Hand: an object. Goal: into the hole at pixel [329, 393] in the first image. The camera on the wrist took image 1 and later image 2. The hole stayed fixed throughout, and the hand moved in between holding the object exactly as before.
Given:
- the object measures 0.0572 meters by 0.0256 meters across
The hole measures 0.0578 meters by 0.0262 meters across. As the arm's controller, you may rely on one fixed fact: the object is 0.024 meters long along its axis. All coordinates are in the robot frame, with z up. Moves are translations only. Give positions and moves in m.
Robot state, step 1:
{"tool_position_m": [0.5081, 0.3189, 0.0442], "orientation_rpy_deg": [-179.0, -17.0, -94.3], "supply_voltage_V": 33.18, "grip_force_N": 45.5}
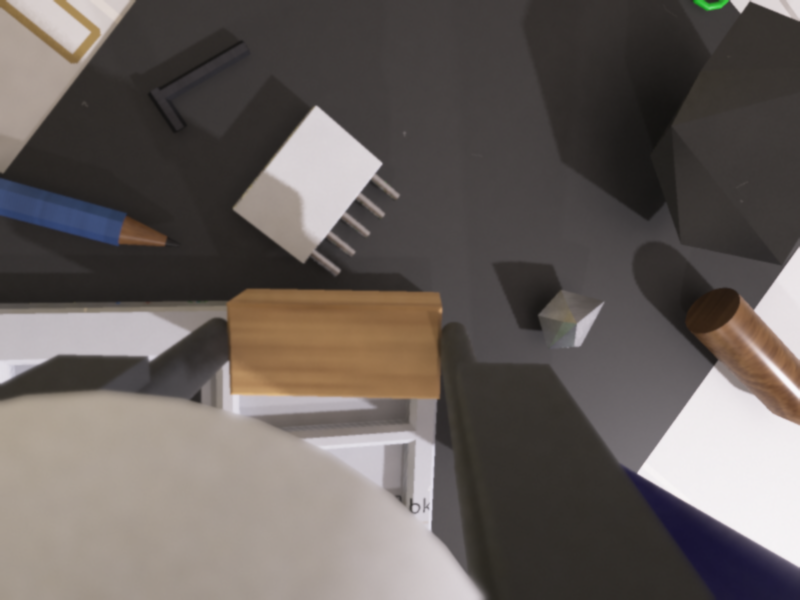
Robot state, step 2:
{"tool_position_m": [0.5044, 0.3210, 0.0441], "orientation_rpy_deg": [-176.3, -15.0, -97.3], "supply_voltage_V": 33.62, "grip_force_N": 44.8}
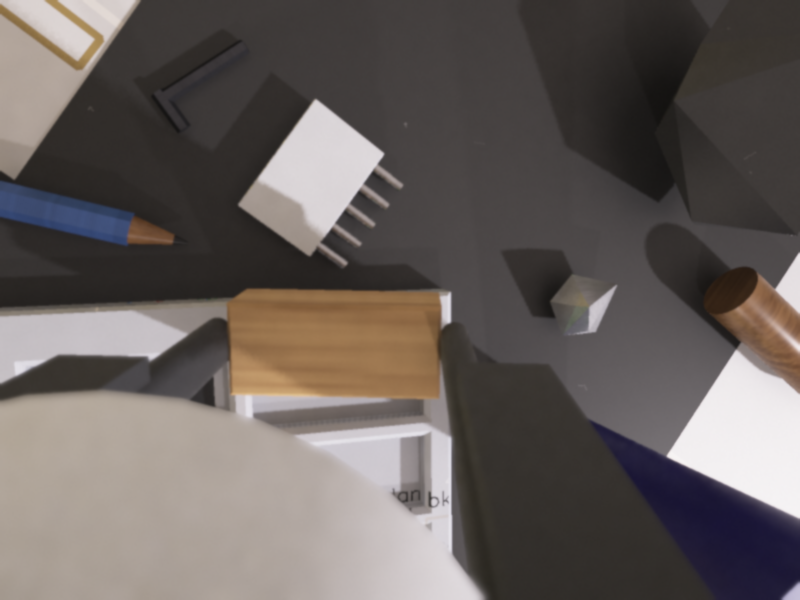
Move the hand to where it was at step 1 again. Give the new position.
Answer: [0.5081, 0.3189, 0.0442]

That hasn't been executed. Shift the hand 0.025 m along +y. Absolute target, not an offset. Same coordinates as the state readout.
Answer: [0.5044, 0.3460, 0.0441]
